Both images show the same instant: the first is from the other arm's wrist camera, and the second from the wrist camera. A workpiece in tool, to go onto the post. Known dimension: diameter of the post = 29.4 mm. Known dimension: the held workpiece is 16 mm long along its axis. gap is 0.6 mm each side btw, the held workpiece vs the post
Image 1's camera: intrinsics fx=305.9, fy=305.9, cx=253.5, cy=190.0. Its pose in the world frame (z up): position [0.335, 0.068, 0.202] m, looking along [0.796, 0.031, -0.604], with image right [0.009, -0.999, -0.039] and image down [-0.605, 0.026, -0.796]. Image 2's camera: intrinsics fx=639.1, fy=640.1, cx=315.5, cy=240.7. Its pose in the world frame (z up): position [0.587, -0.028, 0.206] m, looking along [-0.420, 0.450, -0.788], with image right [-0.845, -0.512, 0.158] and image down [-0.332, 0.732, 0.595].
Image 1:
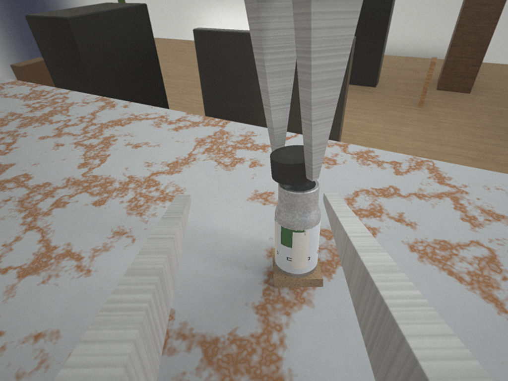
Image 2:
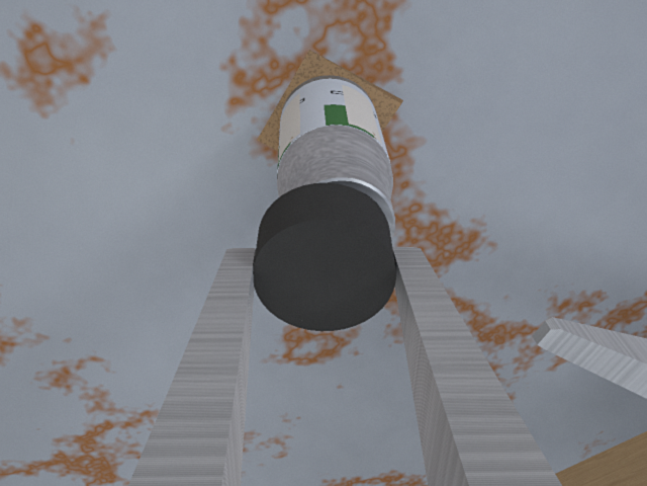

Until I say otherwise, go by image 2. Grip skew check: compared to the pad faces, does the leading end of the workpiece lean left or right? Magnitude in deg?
Right, 2 deg

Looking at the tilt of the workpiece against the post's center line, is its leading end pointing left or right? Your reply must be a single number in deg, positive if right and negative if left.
2

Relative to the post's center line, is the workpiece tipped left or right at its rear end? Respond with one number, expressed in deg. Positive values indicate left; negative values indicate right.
2

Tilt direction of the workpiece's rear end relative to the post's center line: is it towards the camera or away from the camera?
Away

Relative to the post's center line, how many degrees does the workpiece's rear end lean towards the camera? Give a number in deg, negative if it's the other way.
-3
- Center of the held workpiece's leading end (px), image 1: (295, 174)
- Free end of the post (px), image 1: (298, 183)
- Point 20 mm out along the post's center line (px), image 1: (299, 157)
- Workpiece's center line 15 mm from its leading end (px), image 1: (294, 155)
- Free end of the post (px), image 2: (340, 228)
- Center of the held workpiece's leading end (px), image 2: (324, 239)
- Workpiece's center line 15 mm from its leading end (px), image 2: (324, 276)
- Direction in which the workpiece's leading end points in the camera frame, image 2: [0.01, -0.59, 0.81]
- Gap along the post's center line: 5.0 mm
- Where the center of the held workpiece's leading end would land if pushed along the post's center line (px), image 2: (323, 228)
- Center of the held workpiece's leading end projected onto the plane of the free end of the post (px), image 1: (295, 181)
